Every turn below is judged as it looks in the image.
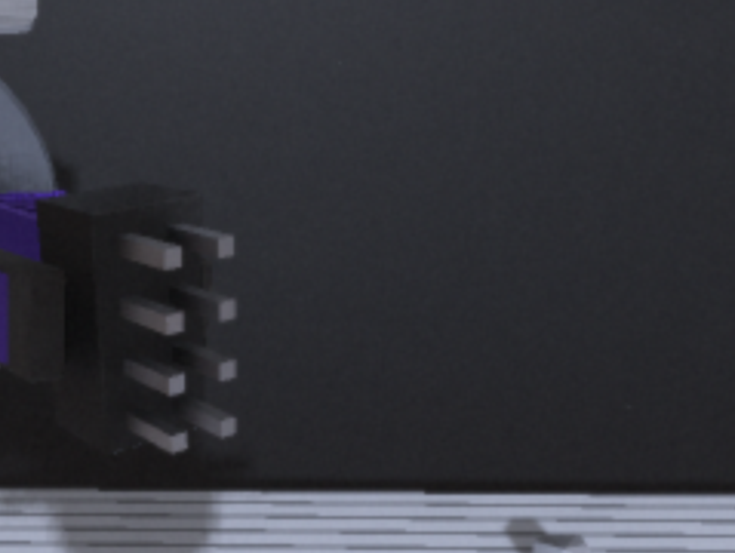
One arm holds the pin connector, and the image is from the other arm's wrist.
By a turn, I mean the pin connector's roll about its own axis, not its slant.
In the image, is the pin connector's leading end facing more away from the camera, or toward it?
Toward
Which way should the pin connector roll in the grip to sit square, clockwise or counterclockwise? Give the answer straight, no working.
Clockwise
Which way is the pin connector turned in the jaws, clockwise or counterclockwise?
Counterclockwise
